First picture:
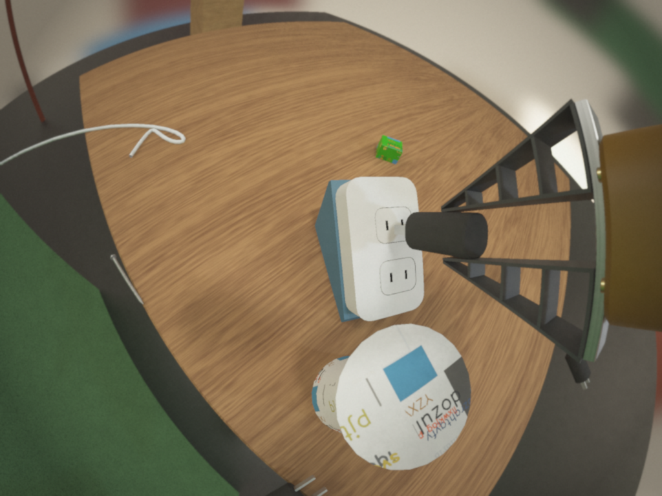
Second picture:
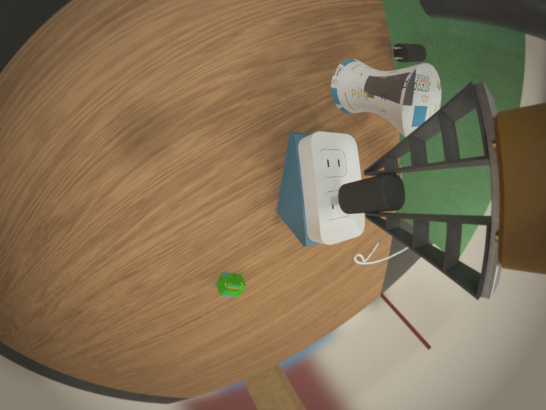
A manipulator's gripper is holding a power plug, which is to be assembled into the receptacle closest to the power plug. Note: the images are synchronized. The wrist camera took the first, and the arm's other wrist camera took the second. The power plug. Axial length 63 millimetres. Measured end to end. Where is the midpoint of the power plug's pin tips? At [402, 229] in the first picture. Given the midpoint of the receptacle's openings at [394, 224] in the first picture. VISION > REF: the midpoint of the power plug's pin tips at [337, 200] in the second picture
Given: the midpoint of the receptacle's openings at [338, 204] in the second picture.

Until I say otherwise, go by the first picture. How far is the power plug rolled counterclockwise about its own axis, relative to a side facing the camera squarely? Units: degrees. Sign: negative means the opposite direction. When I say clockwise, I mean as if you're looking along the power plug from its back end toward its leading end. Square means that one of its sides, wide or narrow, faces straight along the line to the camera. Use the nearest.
+4.5

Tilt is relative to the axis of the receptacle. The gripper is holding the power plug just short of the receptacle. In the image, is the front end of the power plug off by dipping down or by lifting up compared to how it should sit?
up

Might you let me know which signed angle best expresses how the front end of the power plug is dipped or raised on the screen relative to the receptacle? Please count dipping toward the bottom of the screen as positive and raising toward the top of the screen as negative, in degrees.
-4.7°

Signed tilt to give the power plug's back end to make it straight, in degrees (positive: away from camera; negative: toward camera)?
-4.7°

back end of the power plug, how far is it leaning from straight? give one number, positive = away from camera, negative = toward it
+4.7°

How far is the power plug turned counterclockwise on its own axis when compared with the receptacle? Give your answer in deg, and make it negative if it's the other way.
-4.2

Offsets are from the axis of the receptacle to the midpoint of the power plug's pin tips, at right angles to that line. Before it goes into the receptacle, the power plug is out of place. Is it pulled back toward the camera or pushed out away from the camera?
Pushed out

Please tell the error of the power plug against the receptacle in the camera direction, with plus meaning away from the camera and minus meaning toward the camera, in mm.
+3.7 mm
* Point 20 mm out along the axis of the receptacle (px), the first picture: [411, 223]
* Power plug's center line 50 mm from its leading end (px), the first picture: [458, 234]
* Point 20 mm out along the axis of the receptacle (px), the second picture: [354, 204]
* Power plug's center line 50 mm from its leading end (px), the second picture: [380, 193]
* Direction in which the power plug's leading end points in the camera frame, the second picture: [-0.35, 0.10, 0.93]
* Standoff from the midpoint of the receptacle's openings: 3.2 mm
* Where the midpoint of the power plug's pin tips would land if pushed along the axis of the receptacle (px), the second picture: [334, 200]
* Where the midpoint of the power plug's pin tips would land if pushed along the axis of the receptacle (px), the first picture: [399, 229]
